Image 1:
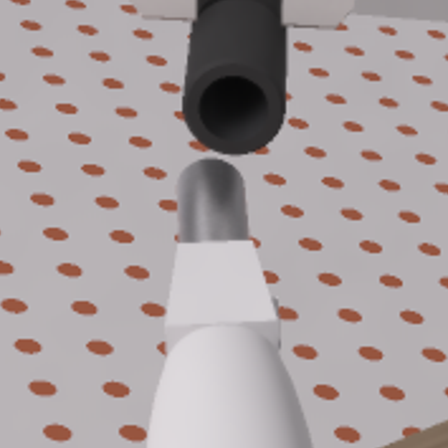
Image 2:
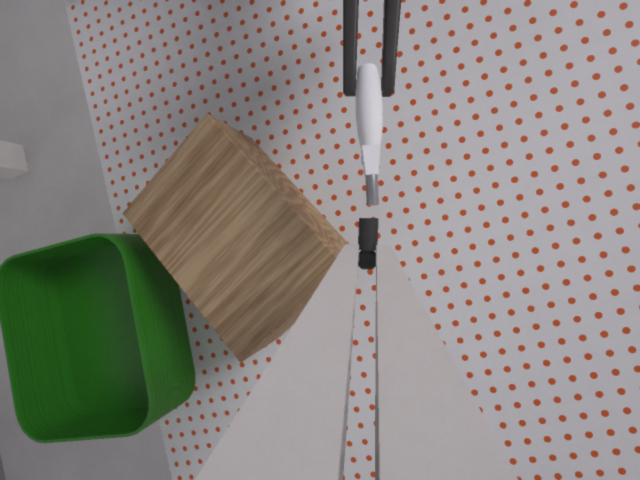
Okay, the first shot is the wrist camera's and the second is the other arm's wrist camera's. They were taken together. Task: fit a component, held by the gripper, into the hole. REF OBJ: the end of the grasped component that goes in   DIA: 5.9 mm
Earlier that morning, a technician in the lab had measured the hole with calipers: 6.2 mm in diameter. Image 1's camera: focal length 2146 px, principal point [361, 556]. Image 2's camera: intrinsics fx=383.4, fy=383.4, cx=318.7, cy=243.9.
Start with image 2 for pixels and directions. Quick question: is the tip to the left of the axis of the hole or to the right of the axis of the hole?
Right

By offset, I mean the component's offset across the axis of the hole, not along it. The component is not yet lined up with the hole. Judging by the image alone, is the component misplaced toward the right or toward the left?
Toward the right

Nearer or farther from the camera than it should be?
farther

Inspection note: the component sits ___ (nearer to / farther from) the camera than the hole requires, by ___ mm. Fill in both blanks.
Farther from, 5 mm

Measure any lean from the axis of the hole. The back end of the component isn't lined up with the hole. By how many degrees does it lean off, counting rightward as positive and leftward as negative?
-4°

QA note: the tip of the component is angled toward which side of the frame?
Right

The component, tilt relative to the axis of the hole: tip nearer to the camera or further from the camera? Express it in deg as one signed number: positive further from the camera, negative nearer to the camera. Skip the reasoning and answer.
-6
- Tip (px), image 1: [210, 186]
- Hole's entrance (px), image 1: [233, 108]
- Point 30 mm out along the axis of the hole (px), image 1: [222, 264]
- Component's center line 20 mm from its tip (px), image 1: [219, 317]
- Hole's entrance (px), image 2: [368, 217]
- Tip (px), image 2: [372, 204]
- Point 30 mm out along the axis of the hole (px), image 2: [371, 153]
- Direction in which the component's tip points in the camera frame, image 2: [0.03, 1.00, -0.05]
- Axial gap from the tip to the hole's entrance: 6 mm
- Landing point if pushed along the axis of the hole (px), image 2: [372, 218]
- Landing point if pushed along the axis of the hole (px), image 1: [213, 156]

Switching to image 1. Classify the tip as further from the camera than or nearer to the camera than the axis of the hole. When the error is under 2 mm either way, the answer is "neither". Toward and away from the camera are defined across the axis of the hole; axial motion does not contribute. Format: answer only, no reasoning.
Further

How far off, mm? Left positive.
2 mm

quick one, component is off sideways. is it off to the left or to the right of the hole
to the left

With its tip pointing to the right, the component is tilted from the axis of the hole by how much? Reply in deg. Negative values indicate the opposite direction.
-5

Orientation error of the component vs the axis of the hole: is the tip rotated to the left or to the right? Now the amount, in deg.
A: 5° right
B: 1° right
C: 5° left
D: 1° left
C
